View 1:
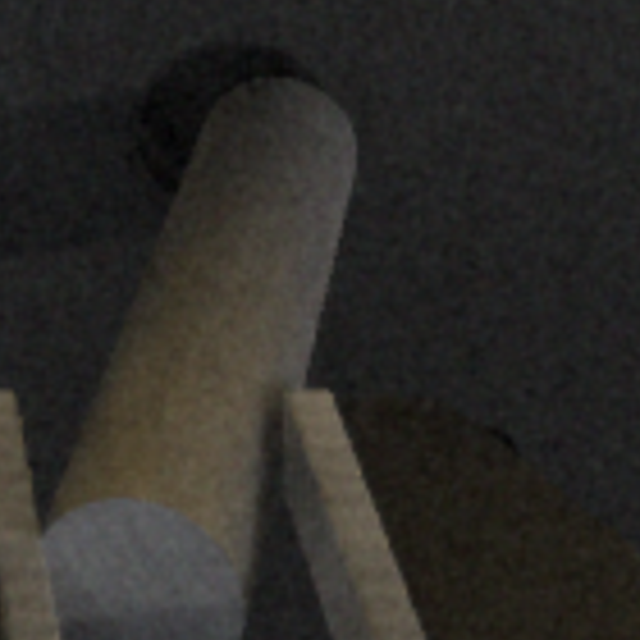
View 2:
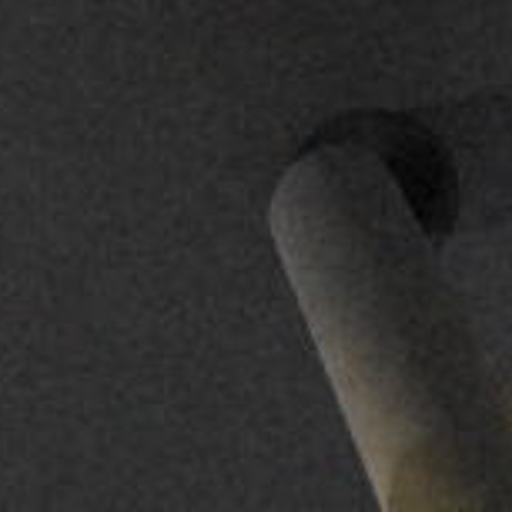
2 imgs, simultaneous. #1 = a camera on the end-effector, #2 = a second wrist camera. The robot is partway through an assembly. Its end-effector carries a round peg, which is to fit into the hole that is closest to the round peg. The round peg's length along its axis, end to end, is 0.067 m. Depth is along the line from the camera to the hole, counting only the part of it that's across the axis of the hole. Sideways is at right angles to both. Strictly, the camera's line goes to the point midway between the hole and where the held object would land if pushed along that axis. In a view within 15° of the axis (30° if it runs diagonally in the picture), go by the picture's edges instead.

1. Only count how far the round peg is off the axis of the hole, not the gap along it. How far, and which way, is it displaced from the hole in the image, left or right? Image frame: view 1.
2.7 mm right
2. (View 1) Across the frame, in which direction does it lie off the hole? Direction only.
right
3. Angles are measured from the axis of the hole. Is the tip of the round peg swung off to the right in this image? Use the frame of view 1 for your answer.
Yes.
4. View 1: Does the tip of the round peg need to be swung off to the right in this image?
No.
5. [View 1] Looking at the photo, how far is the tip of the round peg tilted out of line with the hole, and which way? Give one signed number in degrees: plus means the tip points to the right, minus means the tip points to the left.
13°
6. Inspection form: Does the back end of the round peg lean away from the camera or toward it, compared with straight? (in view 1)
The back end leans 10° toward the camera.
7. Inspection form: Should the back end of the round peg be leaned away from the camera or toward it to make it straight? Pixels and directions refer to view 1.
The back end should be leaned 10° away from the camera.
